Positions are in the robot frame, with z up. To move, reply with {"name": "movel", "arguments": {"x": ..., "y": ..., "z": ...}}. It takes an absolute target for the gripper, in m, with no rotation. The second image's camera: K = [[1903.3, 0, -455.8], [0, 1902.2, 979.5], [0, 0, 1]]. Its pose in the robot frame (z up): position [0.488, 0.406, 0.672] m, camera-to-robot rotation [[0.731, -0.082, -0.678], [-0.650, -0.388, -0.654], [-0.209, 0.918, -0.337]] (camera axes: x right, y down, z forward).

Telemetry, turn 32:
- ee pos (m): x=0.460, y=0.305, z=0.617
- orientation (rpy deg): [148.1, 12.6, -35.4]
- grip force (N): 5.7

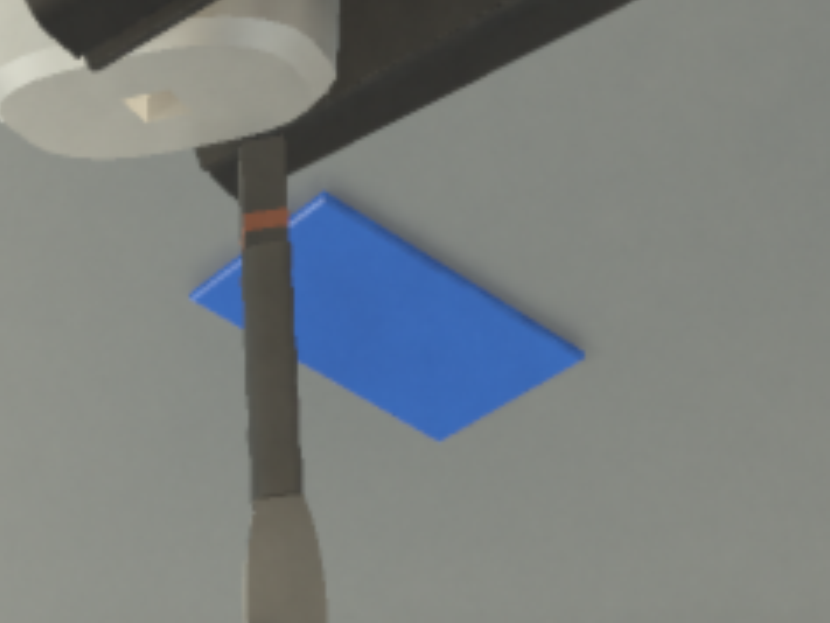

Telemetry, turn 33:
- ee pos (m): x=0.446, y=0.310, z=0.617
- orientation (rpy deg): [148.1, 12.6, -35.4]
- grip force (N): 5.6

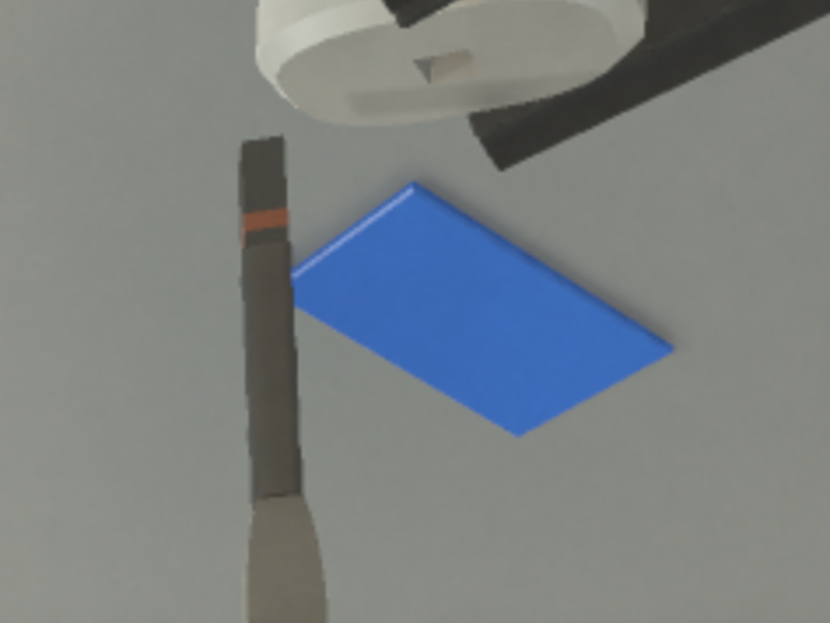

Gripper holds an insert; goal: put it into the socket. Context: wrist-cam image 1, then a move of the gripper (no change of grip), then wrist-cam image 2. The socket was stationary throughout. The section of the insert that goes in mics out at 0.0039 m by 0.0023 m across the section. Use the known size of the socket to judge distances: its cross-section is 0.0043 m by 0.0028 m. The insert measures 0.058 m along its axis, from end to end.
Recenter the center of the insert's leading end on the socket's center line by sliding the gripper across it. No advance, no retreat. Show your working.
Now at x=0.446, y=0.310, z=0.617
Move by x=0.010, y=-0.001, z=0.001
x: 0.446 + 0.010 = 0.456
y: 0.310 - 0.001 = 0.309
z: 0.617 + 0.001 = 0.618
So: {"name": "movel", "arguments": {"x": 0.456, "y": 0.309, "z": 0.618}}
